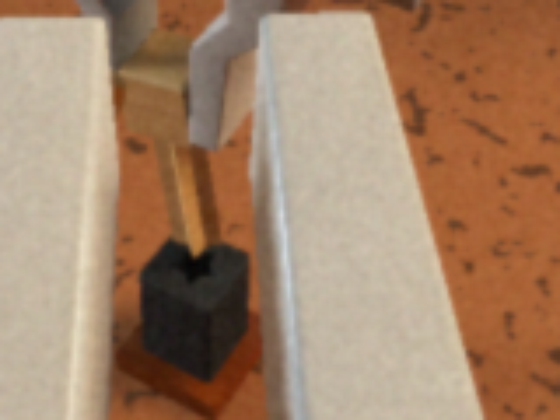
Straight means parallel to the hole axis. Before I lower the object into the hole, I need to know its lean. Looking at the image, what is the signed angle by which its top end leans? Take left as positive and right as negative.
7°
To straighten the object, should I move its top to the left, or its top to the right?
Top to the right
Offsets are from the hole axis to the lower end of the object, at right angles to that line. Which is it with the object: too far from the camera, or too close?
Too far from the camera, 3.8 mm.
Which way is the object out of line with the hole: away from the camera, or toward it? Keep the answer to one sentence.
It is out of line away from the camera.
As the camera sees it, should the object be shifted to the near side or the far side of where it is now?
the near side
